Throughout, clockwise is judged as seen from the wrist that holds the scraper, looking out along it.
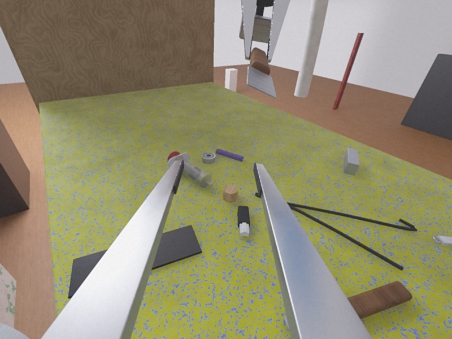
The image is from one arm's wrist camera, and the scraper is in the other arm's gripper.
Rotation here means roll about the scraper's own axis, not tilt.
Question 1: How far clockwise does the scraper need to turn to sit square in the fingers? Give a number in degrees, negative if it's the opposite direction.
18
